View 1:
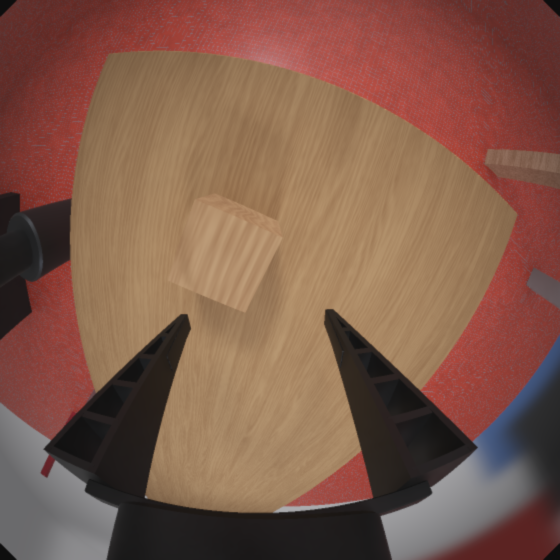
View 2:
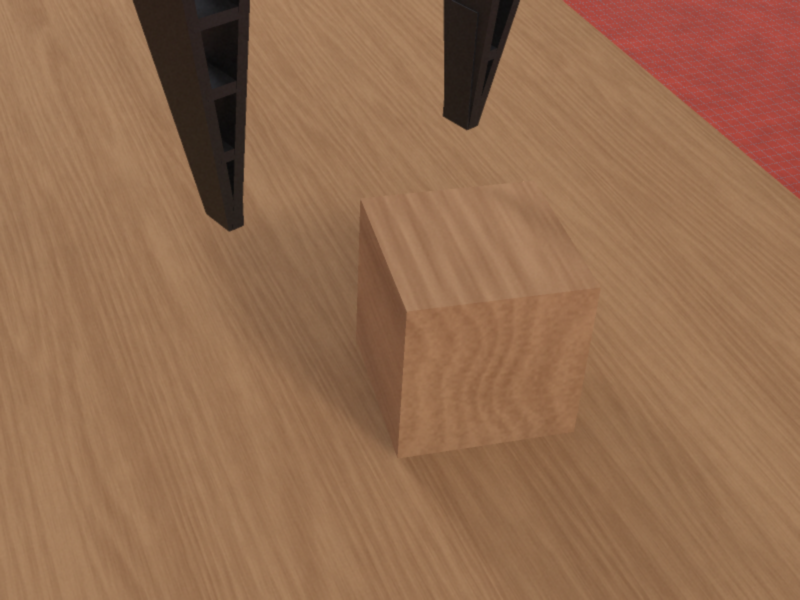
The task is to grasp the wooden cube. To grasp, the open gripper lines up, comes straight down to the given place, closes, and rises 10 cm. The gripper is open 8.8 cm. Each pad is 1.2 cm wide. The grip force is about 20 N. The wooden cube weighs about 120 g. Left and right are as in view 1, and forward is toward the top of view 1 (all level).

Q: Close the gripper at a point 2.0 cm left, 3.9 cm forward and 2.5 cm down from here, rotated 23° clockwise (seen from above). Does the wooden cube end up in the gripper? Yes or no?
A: Yes
